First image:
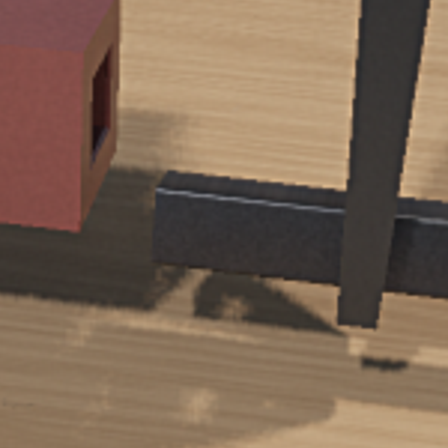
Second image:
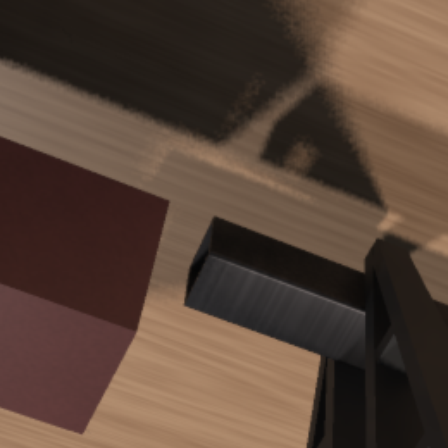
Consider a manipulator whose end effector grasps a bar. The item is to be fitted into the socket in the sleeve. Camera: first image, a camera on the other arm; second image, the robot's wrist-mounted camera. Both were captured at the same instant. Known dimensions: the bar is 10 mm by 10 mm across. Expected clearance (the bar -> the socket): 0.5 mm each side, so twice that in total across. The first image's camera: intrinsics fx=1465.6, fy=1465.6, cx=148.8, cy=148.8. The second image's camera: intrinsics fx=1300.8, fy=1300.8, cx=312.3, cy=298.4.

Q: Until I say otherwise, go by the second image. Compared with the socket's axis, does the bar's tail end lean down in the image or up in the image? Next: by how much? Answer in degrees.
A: 0°

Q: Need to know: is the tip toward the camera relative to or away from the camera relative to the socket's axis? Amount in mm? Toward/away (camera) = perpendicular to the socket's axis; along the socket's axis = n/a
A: Away, 10 mm

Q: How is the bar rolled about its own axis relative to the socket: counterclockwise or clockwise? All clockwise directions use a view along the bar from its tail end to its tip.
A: Clockwise

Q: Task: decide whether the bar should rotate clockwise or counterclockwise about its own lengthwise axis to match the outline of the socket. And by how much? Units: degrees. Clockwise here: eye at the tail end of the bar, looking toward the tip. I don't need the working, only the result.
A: Counterclockwise, 13°

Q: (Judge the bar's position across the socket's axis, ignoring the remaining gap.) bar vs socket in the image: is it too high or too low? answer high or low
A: high

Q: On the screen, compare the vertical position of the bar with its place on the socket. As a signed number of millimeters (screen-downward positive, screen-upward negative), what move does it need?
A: +11 mm

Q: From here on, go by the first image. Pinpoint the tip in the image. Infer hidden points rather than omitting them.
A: [159, 215]

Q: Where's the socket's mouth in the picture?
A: [101, 105]

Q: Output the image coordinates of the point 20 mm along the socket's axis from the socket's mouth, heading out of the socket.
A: [263, 122]

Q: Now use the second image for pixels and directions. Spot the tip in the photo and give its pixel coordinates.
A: [199, 260]

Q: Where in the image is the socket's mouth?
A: [126, 317]

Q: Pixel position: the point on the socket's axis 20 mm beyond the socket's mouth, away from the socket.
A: [267, 368]

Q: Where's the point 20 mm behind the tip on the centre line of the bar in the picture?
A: [329, 309]

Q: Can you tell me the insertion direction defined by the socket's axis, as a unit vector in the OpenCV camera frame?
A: [-0.91, -0.34, -0.23]

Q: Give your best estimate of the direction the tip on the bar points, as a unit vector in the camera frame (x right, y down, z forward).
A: [-0.91, -0.34, -0.23]

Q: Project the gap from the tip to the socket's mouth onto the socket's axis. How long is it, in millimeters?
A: 8 mm

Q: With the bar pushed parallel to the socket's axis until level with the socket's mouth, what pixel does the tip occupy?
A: [146, 240]

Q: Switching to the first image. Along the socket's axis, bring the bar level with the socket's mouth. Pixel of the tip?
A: [98, 208]

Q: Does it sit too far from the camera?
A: Yes.
